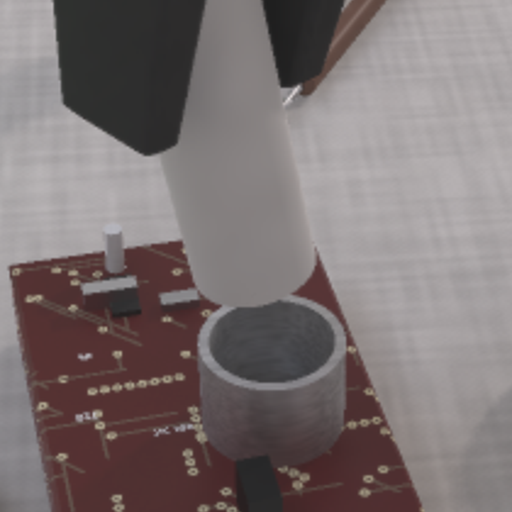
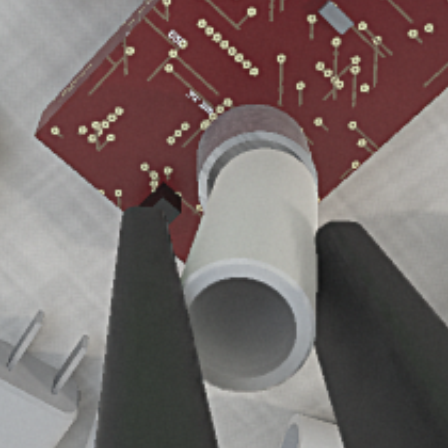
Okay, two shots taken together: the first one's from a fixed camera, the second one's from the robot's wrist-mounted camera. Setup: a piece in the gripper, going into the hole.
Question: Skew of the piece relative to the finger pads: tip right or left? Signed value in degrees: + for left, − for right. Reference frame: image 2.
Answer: -14

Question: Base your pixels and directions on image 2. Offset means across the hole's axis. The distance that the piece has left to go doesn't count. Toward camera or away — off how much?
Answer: 3 mm toward the camera.

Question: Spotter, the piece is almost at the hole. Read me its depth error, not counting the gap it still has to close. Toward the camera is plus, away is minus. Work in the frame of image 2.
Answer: +3 mm

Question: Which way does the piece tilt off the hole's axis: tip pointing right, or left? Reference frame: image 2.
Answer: right

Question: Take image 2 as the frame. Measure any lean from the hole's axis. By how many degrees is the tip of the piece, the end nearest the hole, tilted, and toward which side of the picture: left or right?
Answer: 6° to the right

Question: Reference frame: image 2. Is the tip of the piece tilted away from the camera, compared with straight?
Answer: Yes

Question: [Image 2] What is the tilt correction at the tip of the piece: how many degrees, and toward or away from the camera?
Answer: 8° toward the camera
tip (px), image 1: (254, 265)
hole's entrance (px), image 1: (272, 340)
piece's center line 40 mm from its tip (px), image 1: (200, 48)
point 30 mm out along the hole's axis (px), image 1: (270, 185)
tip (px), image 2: (264, 199)
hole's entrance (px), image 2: (257, 187)
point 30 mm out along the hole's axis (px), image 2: (268, 255)
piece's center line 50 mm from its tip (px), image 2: (245, 299)
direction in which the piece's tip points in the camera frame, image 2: [0.23, -0.31, 0.92]
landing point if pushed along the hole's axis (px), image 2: (259, 171)
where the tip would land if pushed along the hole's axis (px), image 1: (256, 332)
